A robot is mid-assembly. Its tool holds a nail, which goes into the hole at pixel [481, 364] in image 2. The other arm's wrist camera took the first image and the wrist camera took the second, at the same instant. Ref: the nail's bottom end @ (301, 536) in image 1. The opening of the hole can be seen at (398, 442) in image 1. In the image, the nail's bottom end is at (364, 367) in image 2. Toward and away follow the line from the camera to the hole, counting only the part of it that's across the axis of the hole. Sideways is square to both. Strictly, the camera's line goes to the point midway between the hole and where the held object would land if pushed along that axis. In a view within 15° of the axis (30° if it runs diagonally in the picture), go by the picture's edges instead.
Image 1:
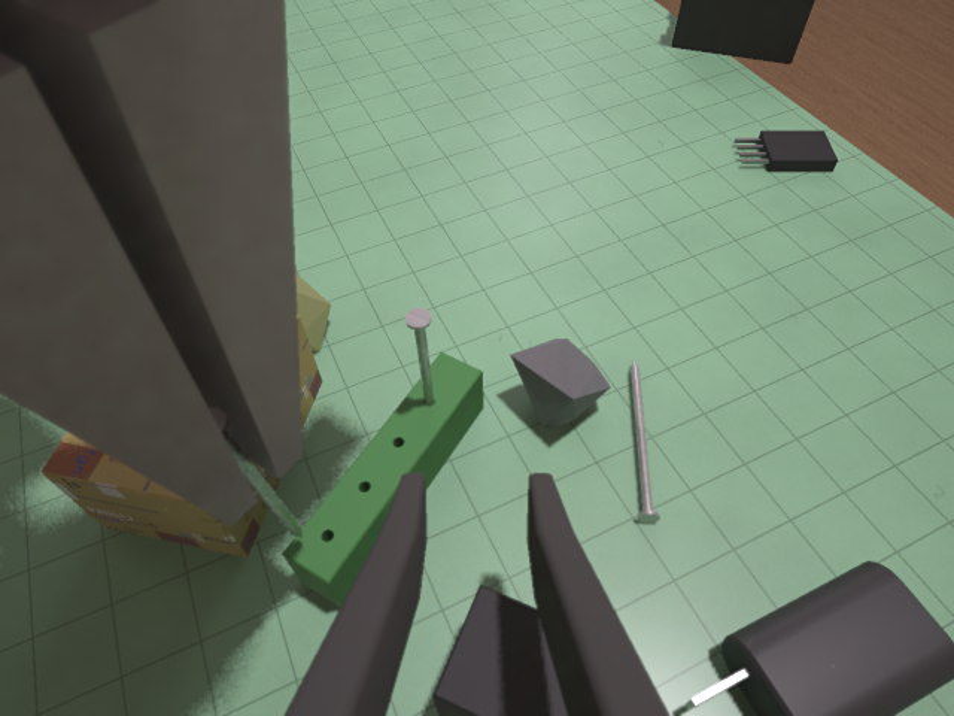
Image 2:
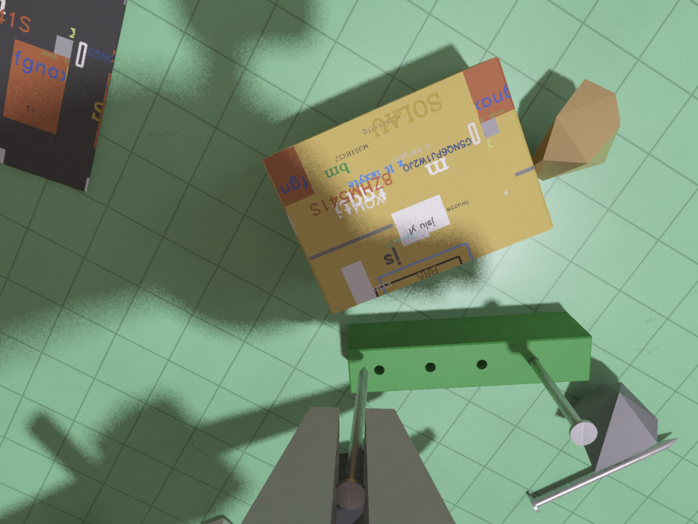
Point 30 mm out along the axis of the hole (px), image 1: (384, 379)
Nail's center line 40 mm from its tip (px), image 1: (243, 464)
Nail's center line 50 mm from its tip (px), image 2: (352, 473)
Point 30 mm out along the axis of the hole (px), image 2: (508, 419)
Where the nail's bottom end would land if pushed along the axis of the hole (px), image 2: (364, 360)
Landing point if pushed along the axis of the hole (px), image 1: (305, 543)
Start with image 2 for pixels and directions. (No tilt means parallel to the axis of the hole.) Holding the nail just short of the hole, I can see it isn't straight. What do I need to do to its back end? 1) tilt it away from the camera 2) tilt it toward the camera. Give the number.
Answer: 1
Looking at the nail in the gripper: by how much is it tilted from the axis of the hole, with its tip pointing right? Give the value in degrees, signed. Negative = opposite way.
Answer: 2.8
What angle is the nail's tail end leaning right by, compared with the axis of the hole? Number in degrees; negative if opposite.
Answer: -2.8
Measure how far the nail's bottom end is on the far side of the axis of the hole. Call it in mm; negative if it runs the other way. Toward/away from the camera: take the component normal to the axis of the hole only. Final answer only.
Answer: -10.3
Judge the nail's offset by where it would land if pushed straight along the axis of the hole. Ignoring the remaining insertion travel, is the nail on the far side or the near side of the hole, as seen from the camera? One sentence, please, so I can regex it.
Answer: It is on the near side.
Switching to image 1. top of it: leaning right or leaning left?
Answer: left
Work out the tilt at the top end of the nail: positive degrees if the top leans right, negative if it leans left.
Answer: -3.7°
